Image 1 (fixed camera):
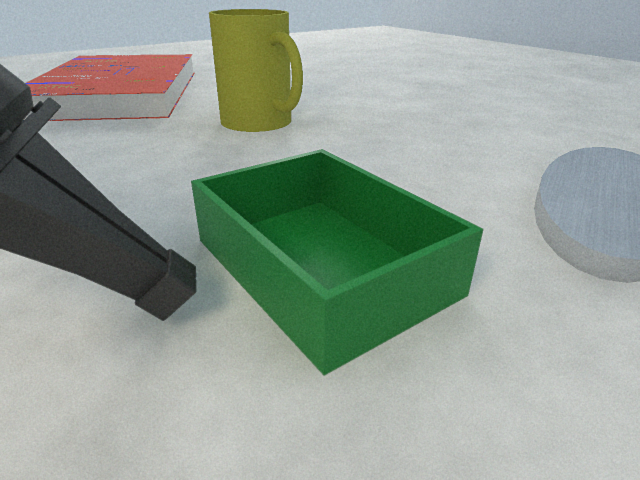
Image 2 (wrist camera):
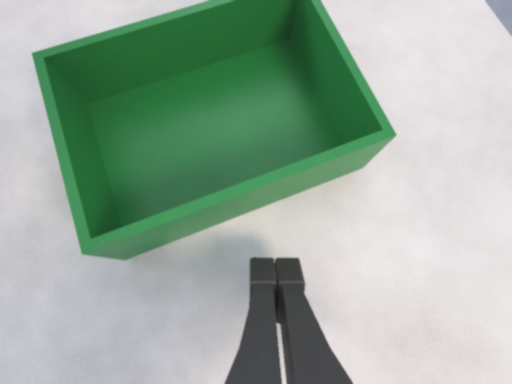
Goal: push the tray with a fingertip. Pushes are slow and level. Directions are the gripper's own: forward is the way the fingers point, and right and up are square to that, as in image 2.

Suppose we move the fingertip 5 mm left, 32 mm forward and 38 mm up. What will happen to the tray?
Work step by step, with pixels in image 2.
The push goes from [273, 277] to [261, 162].
In image 2, it goes mostly up.
The center of mass is at [215, 122].
The push's line passes right of the center of mass.
Pushing up, right of the center of mass, turns it counterclockwise.
Answer: It slides, and turns counterclockwise by about 10° (seen from above).
